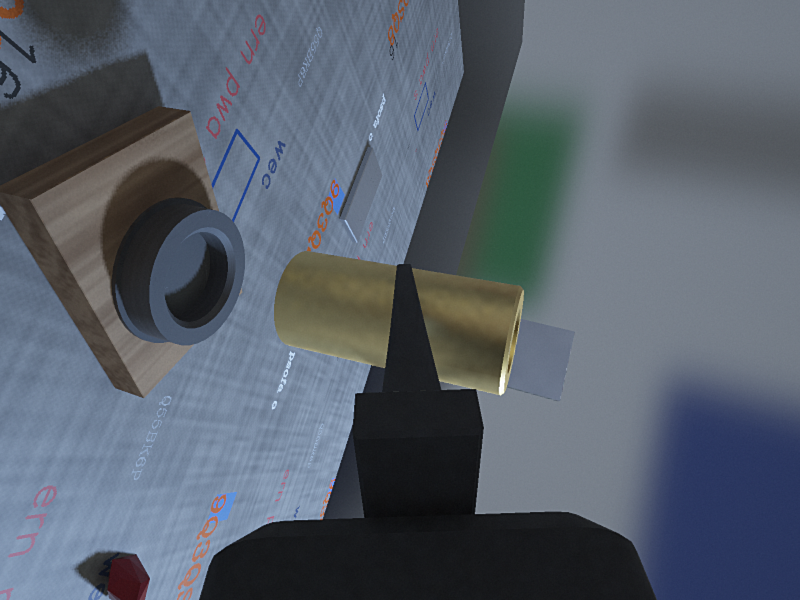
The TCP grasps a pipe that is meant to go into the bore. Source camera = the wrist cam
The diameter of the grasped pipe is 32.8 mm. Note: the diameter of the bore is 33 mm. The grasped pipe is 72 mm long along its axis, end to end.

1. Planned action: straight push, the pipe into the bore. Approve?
Not yet. Tilt the pipe's rear end 3° toward the bottom of the picture and 2° away from the viewer, pivoting on its tip. Move the pipe 2 mm toward the bottom of the picture and 2 mm toward the viewer. Then push it straight in.
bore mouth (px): (203, 278)
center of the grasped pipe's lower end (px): (300, 298)
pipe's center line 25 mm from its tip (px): (368, 312)
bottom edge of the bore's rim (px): (190, 323)
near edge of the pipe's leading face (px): (276, 292)
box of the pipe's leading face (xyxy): [273, 251, 323, 345]
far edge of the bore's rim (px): (229, 285)
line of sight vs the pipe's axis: 62°
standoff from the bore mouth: 38 mm
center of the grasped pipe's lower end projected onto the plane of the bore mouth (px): (207, 274)
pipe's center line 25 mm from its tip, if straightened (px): (368, 315)
